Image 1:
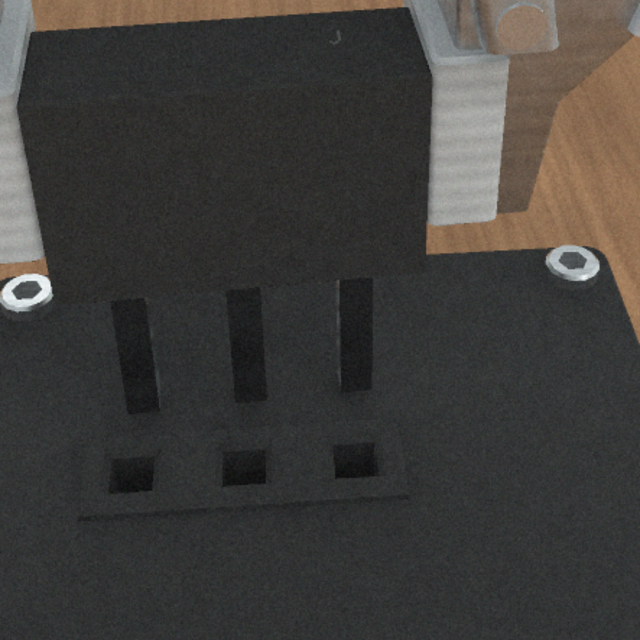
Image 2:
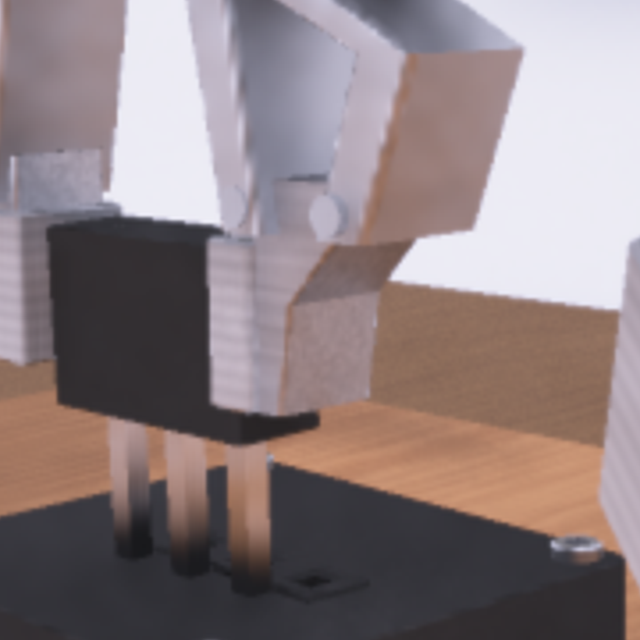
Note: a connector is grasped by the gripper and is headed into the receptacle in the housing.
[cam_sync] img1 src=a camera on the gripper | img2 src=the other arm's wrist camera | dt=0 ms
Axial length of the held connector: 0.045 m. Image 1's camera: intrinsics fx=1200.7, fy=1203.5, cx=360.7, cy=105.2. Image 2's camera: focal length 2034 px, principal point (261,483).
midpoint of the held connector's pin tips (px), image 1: (250,390)
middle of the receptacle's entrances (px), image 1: (243,463)
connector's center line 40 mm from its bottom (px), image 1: (228,97)
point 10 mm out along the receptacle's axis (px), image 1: (238,397)
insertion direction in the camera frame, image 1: [0.00, 0.83, 0.55]
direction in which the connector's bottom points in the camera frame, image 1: [0.00, 0.83, 0.55]
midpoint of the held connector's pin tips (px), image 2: (191,573)
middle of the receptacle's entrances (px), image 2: (255,558)
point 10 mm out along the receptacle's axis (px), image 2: (252,486)
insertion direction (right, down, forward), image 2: [0.04, 0.97, 0.26]
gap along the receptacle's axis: 0 mm
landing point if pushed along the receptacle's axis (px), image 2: (191,574)
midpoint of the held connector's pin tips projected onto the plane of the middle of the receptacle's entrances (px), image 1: (250,391)
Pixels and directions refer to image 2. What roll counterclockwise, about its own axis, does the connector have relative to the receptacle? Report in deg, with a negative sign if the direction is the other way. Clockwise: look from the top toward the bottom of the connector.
3
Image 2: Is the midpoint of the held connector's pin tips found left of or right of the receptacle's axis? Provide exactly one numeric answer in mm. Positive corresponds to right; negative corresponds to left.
-9
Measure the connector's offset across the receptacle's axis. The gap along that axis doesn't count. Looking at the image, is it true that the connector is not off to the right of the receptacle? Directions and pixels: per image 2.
Yes
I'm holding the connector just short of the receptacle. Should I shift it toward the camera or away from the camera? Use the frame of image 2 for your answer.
I should shift it away from the camera.
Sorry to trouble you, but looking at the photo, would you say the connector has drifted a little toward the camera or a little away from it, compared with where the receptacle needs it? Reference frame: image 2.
toward
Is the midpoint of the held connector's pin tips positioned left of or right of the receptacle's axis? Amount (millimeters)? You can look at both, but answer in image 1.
right, 1 mm
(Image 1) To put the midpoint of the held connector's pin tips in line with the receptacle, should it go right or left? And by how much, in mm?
left, 1 mm
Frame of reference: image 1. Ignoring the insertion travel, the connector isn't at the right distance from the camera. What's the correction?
Bring it closer to the camera.
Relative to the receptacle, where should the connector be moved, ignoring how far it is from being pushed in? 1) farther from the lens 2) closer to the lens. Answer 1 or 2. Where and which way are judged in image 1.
2
